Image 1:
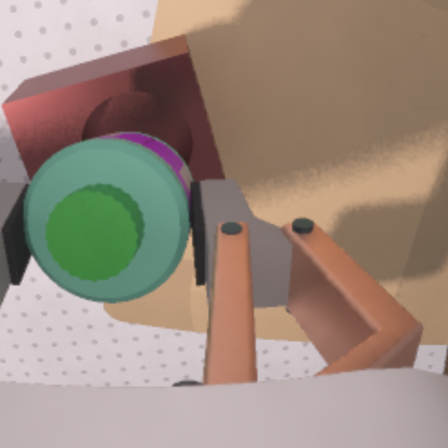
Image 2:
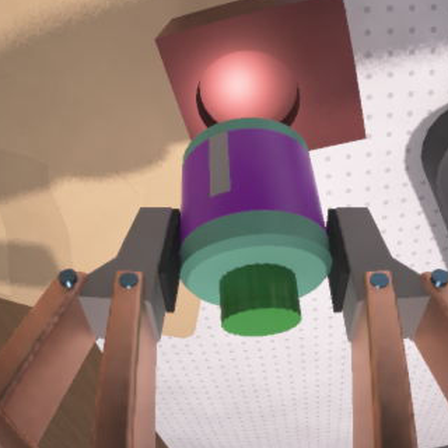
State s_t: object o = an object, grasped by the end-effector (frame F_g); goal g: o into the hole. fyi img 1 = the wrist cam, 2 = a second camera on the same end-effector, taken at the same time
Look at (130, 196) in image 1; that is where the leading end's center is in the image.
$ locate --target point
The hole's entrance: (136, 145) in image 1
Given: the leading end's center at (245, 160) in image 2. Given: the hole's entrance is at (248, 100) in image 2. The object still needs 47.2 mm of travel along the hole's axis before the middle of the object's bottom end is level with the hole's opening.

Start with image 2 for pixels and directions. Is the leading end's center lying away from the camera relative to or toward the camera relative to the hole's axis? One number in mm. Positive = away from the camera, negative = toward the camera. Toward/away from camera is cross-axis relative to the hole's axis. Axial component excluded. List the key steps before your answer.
Image 2: leading end at (245, 160), hole at (248, 100)
Image 1: leading end at (130, 196), hole at (136, 145)
Let g be the gap along the axis, d the offset away from image 2's camera, and s the offset to the right in image 2
s ≈ -0.1 mm
In image 2 it looks 19.2 mm out along the axis: 0.39 g + 0.92 d = 19.2
In image 1 it looks 16.2 mm out along the axis: 0.37 g - 0.92 d + 0.12 s = 16.2
Solving: g = 46.6 mm, d = 1.1 mm
So: +1.1
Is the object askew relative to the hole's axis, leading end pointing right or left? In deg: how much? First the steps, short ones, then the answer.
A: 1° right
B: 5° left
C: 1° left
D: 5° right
Leading end at (245, 160)
50 mm back along its center line: (259, 304)
If it were straight, that would be at (242, 271)
The difference has a component of 19.3 px right
At about 4.12 px/mm, that's 19.3 / 4.12 = 4.7 mm
Its rear end leans asin(4.7 / 50) = 5° that way, so its leading end points left
So: B
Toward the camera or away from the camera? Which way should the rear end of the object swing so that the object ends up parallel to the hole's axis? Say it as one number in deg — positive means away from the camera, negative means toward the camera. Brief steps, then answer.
If it were straight, the object would be seen about 31° from end-on
It's seen about 48° from end-on
Its rear end leans 48 - 31 = 17° away from the camera, so its leading end points toward the camera
So: -17
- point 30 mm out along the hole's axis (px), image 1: (132, 176)
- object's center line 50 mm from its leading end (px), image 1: (95, 231)
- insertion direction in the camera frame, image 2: [0.00, -0.54, 0.84]
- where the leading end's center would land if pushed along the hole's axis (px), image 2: (247, 103)
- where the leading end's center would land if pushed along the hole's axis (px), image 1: (137, 142)
